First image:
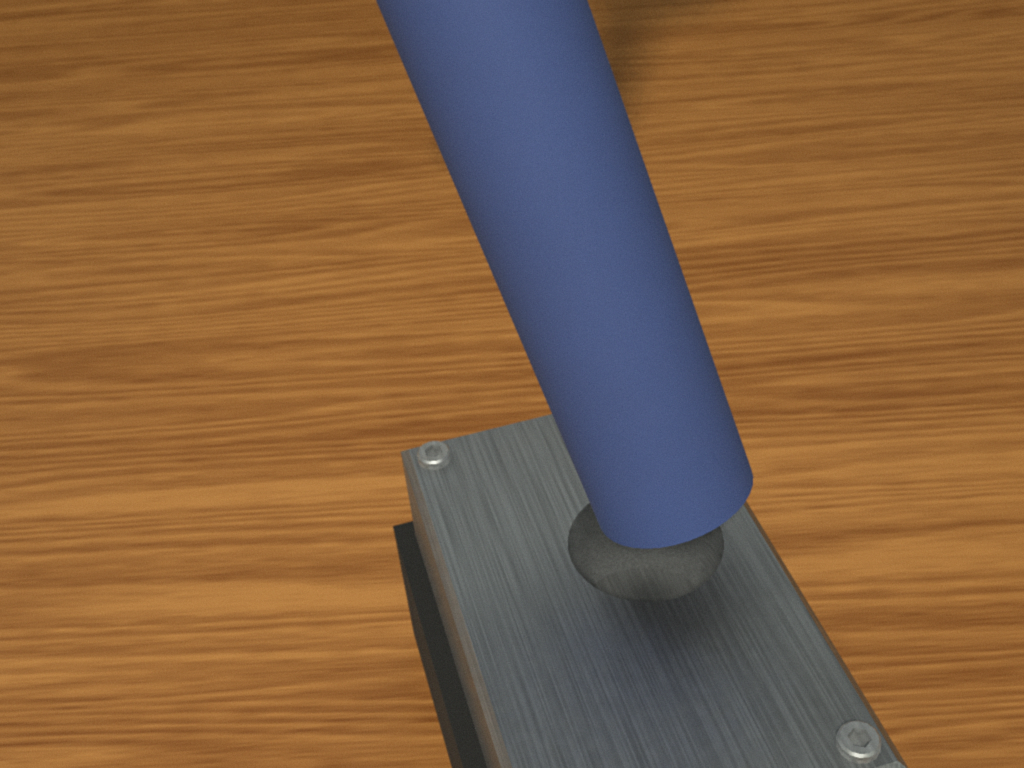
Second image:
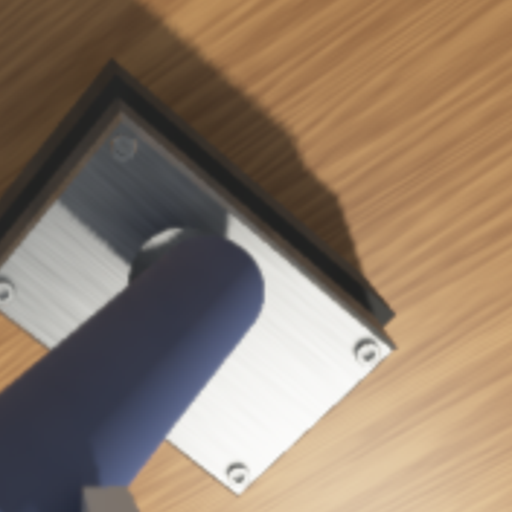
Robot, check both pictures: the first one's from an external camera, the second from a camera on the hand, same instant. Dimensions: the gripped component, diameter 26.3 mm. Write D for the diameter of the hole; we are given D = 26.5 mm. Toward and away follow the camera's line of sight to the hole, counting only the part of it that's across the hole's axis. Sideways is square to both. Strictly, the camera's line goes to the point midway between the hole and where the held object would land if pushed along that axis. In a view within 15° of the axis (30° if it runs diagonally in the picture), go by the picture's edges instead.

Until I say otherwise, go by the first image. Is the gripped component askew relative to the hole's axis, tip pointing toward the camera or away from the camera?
toward
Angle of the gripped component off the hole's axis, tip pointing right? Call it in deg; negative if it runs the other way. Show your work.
Tip at (674, 496)
50 mm back along its center line: (569, 225)
If it were straight, that would be at (679, 241)
The difference has a component of 111.8 px left
At about 7.09 px/mm, that's 111.8 / 7.09 = 15.8 mm
Its tail end leans asin(15.8 / 50) = 18° that way, so its tip points right
So: 18
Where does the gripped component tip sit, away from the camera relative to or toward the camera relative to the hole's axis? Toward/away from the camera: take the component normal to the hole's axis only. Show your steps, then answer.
The first image: tip at (674, 496), hole at (645, 541)
The second image: tip at (208, 291), hole at (182, 281)
Let g be the gap along the axis, d the offset away from the first image's camera, and s the offset to the right in the first image
s ≈ 4.8 mm
In the first image it looks 7.3 mm out along the axis: 0.67 g + 0.74 d - 0.01 s = 7.3
In the second image it looks 4.0 mm out along the axis: 0.31 g - 0.94 d - 0.17 s = 4.0
Solving: g = 12.2 mm, d = -1.1 mm
So: toward
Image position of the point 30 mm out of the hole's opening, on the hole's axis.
(645, 410)
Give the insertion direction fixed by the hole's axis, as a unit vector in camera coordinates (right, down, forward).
[0.07, 0.76, 0.65]
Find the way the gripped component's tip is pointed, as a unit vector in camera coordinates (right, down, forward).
[0.36, 0.83, 0.43]
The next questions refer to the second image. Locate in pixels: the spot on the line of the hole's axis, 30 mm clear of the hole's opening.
(194, 322)
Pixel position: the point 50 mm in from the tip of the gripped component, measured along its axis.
(139, 362)
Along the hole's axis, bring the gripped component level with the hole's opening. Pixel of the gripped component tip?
(202, 275)
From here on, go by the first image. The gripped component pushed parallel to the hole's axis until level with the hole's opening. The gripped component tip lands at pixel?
(673, 546)
